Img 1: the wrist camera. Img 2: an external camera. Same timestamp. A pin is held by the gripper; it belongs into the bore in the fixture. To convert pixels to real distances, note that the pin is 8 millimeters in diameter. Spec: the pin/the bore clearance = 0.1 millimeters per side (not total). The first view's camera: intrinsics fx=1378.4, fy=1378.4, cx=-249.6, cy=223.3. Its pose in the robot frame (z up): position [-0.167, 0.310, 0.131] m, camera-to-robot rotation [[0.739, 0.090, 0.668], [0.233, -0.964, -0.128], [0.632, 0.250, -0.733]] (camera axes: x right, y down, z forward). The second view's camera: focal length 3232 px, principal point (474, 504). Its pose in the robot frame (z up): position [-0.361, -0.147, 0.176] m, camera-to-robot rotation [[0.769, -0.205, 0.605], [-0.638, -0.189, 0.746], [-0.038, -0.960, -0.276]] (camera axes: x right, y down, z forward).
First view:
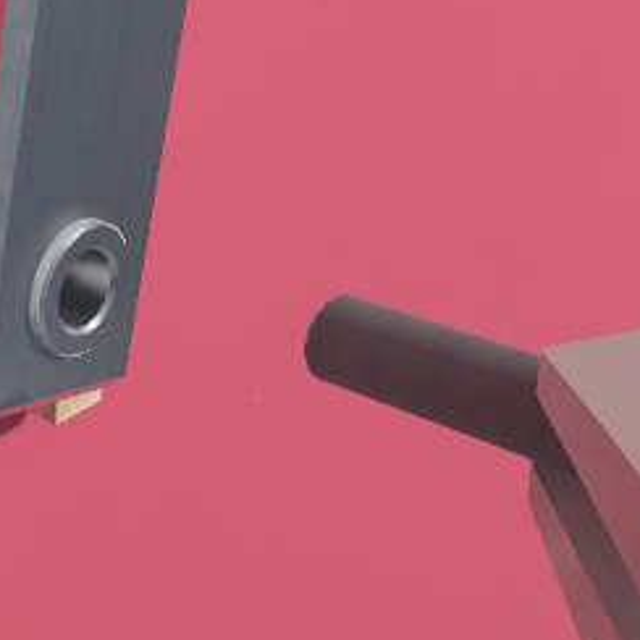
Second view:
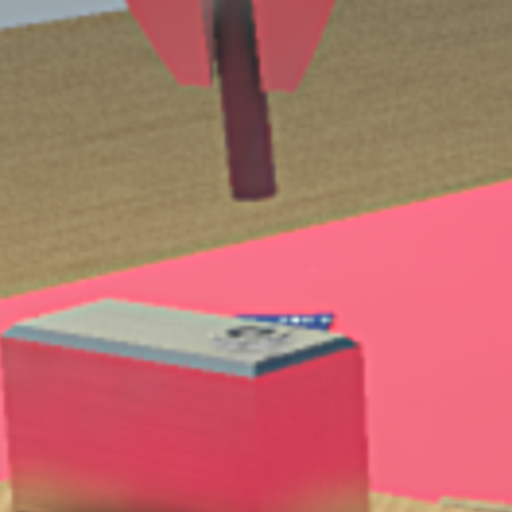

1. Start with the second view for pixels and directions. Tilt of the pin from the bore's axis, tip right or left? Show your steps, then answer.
Tip at (254, 197)
30 mm back along its center line: (236, 22)
If it were straight, that would be at (244, 20)
The difference has a component of 7.8 px left
At about 5.99 px/mm, that's 7.8 / 5.99 = 1.3 mm
Its tail end leans asin(1.3 / 30) = 2° that way, so its tip points right
Final answer: Right
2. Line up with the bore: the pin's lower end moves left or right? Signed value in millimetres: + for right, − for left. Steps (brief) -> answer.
Tip at (254, 197), bore at (251, 331)
Gap along the axis ≈ 22.2 mm
Pushed straight in, it lands at (261, 324)
Its miss has a component of 10.7 px right
Scale that way ≈ 5.85 px/mm
Offset = 10.7 / 5.85 = 1.8 mm
Final answer: -1.8
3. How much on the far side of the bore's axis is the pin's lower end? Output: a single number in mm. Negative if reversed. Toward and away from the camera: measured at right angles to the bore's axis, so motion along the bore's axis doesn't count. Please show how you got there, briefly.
The second view: tip at (254, 197), bore at (251, 331)
The first view: tip at (327, 334), bore at (88, 290)
Let g be the gap along the axis, d the offset away from the second view's camera, and s the offset to the right in the second view
s ≈ 1.8 mm
In the second view it looks 22.7 mm out along the axis: 0.98 g + 0.22 d = 22.7
In the first view it looks -3.4 mm across the axis (down is positive): -0.89 d + 0.46 s = -3.4
Solving: g = 22.1 mm, d = 4.8 mm
Final answer: 4.8
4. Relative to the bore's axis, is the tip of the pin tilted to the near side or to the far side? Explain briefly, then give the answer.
If it were straight, the pin would be seen about 80° from end-on
It's seen about 77° from end-on
Its tail end leans 80 - 77 = 3° to the near side, so its tip points to the far side
Final answer: Far side
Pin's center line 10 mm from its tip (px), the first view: (436, 372)
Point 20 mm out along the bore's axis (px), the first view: (272, 355)
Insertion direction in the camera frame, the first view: [-0.63, -0.25, 0.73]
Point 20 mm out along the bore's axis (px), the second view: (244, 215)
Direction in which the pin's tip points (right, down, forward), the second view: [0.08, 0.94, 0.32]
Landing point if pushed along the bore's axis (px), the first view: (120, 266)
